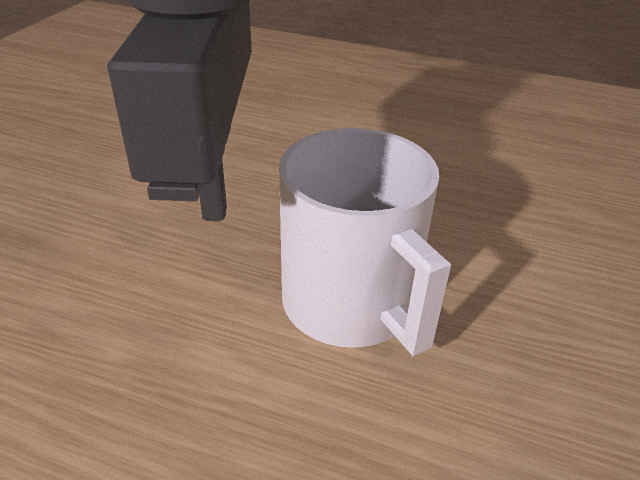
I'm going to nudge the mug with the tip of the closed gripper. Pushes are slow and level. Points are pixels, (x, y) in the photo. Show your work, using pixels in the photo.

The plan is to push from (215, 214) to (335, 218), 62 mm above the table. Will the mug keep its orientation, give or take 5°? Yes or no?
Center of mass: (358, 252)
Looking along the push, its line passes 1 mm right of the center of mass.
That leaves almost no lever to turn it.
Answer: Yes
